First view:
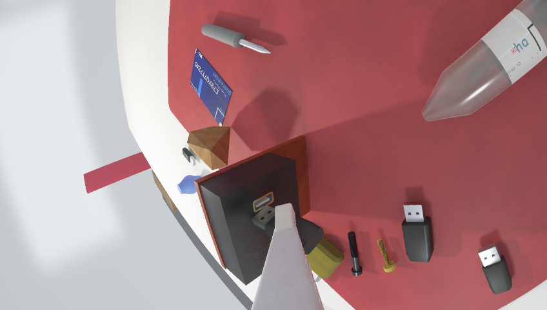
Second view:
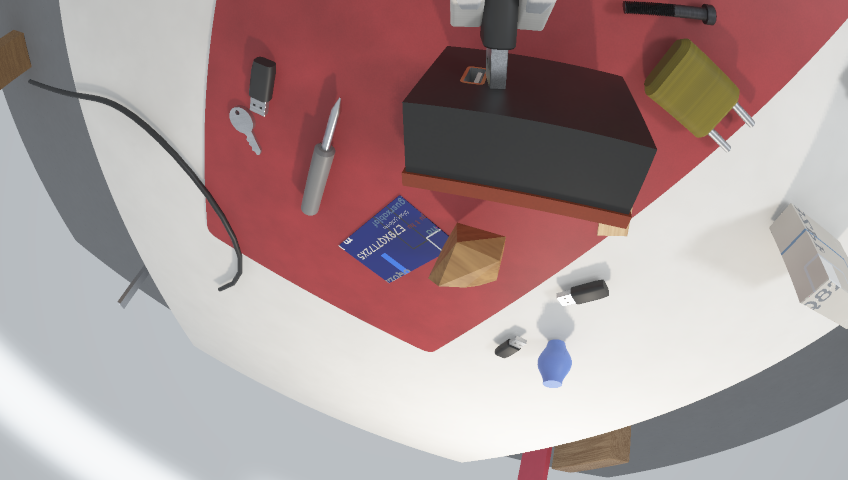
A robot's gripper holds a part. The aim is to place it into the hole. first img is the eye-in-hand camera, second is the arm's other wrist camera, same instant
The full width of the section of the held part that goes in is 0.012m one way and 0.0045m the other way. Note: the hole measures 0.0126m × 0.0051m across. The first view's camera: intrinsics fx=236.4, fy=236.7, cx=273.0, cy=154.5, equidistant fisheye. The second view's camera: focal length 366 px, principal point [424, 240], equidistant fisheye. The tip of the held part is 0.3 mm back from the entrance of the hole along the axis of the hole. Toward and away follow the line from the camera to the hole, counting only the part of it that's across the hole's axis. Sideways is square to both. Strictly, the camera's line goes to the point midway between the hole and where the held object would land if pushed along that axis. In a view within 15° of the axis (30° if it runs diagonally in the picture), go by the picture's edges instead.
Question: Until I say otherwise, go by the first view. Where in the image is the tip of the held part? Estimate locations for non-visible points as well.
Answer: [260, 214]
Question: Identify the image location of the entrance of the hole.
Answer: [263, 201]
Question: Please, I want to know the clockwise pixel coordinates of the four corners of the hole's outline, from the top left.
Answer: [253, 202], [271, 192], [272, 200], [255, 210]
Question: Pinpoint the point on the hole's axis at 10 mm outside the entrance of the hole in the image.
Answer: [276, 208]
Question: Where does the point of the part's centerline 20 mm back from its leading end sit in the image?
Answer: [286, 227]
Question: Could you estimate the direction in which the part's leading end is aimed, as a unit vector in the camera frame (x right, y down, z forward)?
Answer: [-0.68, -0.15, 0.72]
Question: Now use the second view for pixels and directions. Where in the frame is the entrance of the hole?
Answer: [475, 75]
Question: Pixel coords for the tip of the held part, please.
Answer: [495, 81]
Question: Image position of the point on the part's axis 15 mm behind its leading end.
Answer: [497, 32]
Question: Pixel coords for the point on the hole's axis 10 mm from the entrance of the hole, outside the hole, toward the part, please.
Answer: [477, 44]
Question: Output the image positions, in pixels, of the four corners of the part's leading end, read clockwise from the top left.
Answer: [485, 74], [500, 74], [505, 89], [489, 89]
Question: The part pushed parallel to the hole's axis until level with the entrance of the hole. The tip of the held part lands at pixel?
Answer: [495, 82]
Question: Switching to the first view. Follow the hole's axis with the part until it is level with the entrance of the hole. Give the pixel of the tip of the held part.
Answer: [260, 214]
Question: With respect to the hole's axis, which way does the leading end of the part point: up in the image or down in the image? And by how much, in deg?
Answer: 1° down
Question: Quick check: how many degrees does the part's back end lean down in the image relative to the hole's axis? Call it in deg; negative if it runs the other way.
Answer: -1
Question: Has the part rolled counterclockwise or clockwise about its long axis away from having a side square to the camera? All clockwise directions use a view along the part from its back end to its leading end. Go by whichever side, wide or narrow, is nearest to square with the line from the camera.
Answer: Clockwise
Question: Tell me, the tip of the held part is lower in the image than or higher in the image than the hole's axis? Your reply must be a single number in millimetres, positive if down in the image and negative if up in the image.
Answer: 7
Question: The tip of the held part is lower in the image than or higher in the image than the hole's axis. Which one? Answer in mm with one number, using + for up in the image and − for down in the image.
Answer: -7
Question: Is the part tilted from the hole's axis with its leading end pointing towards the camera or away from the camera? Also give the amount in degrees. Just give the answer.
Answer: 1° away
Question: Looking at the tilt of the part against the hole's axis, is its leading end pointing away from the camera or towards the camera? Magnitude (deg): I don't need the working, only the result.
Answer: 1° away
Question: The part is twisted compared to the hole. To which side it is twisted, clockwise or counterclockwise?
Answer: Counterclockwise
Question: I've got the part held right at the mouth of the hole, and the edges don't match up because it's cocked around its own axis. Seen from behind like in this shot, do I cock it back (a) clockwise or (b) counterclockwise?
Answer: a
